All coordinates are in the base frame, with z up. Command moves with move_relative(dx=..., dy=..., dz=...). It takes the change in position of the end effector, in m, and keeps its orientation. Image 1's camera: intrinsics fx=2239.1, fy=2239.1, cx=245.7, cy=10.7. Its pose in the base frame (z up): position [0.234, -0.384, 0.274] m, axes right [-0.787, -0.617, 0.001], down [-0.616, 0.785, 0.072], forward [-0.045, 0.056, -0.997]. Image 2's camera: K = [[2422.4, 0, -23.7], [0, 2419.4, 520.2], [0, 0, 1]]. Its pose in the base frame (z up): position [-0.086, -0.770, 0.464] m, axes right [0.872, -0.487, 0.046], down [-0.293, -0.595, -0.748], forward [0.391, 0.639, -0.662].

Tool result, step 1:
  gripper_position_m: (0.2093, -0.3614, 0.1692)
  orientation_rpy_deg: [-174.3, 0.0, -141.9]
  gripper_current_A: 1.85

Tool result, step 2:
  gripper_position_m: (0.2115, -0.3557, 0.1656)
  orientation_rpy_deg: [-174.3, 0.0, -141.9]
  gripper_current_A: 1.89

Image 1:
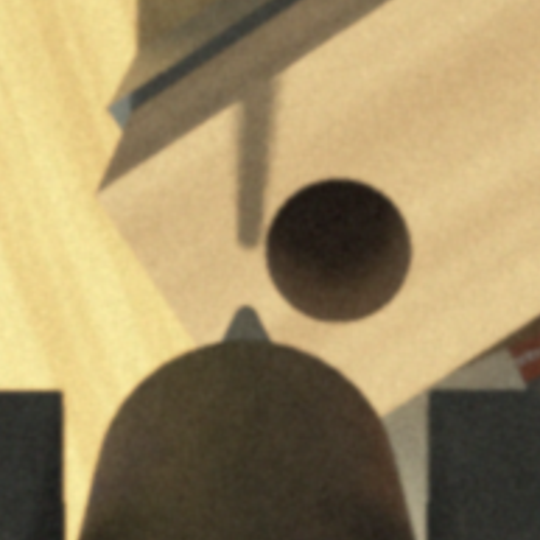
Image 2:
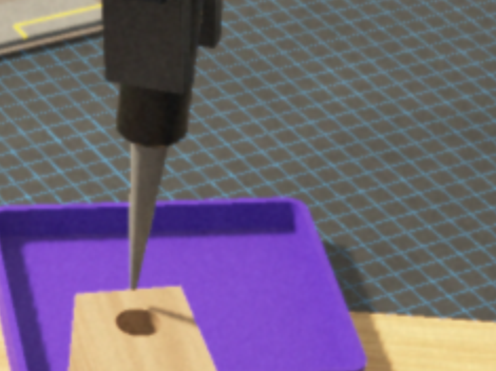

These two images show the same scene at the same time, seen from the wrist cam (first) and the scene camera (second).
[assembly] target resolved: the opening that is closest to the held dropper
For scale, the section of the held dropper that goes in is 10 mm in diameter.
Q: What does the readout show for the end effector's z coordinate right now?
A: 0.1656
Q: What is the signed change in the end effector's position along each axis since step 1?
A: (0.0022, 0.0057, -0.0036)
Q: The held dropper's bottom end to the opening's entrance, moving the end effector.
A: move_relative(dx=-0.0031, dy=-0.0082, dz=-0.0044)
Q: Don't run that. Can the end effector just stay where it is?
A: move_relative(dx=0.0000, dy=0.0000, dz=0.0000)
